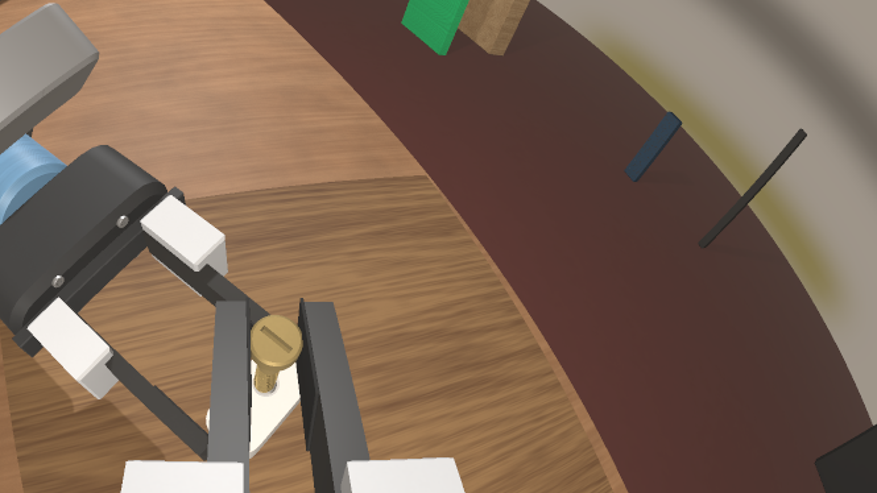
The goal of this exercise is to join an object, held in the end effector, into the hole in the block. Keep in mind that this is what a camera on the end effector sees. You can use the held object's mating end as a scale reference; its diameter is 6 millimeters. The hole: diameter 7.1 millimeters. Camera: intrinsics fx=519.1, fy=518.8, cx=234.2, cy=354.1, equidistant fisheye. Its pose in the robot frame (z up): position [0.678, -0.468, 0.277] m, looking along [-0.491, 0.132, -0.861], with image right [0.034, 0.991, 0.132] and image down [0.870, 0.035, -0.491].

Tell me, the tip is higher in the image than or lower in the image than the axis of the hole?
lower

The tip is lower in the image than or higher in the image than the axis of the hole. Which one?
lower

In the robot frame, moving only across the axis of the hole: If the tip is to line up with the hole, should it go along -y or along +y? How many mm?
+y, 2 mm

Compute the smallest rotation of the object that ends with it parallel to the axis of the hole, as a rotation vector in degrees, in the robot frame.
[1, 0, 0]

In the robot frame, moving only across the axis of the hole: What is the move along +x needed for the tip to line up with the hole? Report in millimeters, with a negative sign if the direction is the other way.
-5

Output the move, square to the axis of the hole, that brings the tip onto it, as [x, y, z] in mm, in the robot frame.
[-5.1, 2.0, 1.4]
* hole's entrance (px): (266, 383)
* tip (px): (264, 382)
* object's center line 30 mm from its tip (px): (273, 350)
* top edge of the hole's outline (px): (265, 372)
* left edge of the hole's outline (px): (254, 383)

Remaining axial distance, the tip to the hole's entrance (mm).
Unclear when looking along the axis: roughly 11 to 28 mm. A side view would help.
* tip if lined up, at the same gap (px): (270, 364)
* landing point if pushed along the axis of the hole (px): (260, 399)
